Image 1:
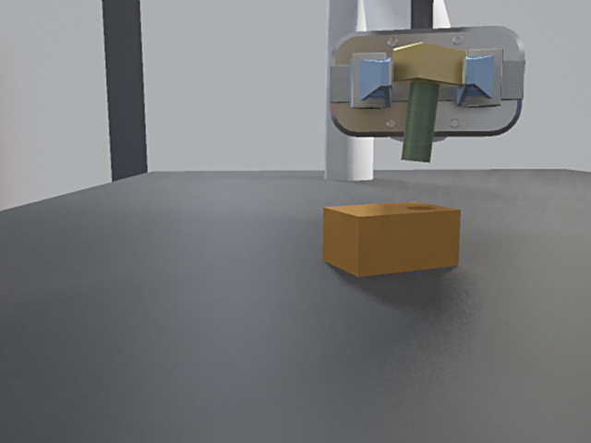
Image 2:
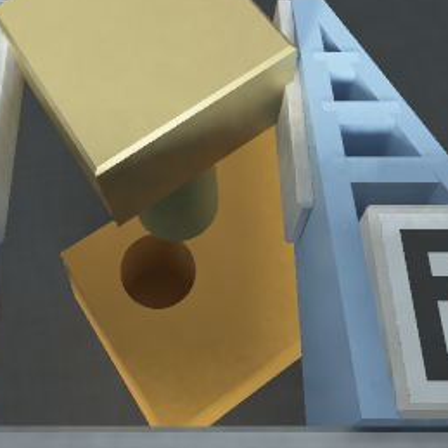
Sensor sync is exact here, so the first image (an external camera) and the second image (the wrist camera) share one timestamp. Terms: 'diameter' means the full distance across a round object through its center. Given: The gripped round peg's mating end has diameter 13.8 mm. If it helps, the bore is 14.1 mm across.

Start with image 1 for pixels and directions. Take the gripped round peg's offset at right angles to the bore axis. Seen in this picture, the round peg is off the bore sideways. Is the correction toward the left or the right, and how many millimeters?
Toward the right, 3.2 mm
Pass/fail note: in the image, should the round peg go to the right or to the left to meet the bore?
To the right
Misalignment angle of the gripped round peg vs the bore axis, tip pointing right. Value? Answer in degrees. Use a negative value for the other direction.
-5
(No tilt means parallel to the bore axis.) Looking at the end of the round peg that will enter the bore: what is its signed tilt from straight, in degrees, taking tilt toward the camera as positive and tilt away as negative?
3°
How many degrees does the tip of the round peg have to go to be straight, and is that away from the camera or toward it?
3°, away from the camera
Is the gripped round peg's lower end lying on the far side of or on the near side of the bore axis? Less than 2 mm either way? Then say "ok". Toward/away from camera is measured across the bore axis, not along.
Near side
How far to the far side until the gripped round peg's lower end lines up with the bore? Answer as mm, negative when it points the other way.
4.1
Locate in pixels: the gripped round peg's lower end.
[415, 161]
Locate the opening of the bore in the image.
[421, 208]
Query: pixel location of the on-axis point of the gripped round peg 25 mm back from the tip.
[421, 108]
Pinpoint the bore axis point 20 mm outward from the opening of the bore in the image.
[422, 167]
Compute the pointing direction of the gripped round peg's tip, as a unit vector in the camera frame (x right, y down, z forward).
[-0.09, 0.99, 0.12]
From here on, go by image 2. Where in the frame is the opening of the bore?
[158, 270]
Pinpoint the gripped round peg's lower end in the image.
[176, 200]
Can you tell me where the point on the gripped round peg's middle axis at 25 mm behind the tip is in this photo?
[161, 134]
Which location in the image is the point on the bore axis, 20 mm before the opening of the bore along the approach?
[156, 230]
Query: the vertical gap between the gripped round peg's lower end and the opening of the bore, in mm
23.0 mm
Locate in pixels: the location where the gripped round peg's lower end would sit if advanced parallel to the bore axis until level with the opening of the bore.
[175, 248]
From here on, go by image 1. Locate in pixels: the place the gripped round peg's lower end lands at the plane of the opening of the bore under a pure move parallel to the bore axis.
[414, 209]
